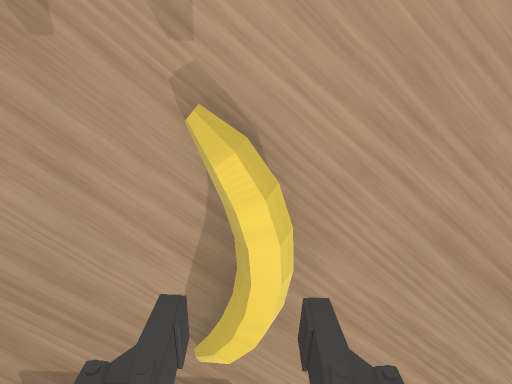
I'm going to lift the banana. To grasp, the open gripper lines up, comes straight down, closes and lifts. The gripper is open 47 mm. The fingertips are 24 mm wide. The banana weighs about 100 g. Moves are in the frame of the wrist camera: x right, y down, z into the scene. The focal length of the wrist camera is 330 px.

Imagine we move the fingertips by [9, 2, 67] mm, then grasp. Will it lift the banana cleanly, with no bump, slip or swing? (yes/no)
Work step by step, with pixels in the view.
Open fingertips: [224, 278] and [300, 280]
Their height above the table: 9 mm
Way in: clear.
The fingers overlap it by 20 mm from their tips.
Width at the pads: 36 mm
Once gripped, the pads press on it about 5° from head-on.
Weight: about 100 g
Center of mass: [248, 266], 17 mm horizontally from the middle of where it's gripped
The pads can hold that.
Answer: yes

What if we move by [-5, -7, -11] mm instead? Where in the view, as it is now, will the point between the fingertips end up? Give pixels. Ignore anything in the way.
[230, 310]

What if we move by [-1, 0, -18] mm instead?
[240, 336]

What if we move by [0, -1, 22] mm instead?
[245, 298]

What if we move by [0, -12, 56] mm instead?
[247, 261]
